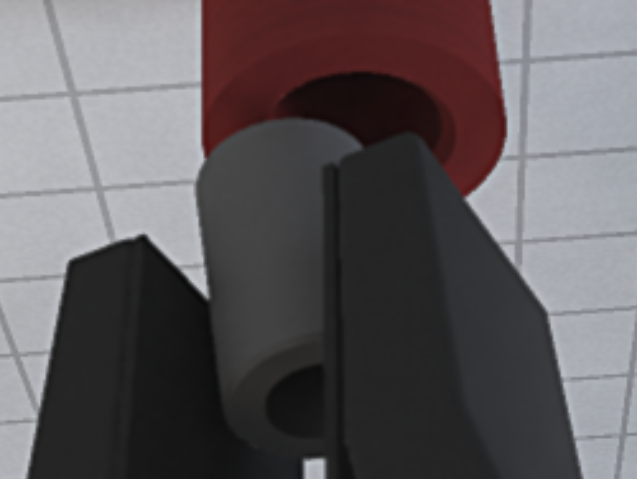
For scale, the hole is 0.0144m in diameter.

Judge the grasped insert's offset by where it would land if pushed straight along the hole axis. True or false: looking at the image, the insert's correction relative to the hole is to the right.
True
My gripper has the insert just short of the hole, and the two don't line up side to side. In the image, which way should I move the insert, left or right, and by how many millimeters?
Right, 5.8 mm
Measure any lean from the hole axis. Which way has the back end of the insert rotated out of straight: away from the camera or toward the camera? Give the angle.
Toward the camera, 7°
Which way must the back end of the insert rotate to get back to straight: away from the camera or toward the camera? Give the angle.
Away from the camera, 7°
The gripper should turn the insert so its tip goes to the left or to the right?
So the tip goes to the right.
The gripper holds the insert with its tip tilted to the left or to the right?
The tip is tilted to the left.
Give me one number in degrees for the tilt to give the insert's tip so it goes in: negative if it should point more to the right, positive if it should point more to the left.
-6°
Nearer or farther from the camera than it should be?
nearer
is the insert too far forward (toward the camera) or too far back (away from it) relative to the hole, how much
too far forward, 0.7 mm
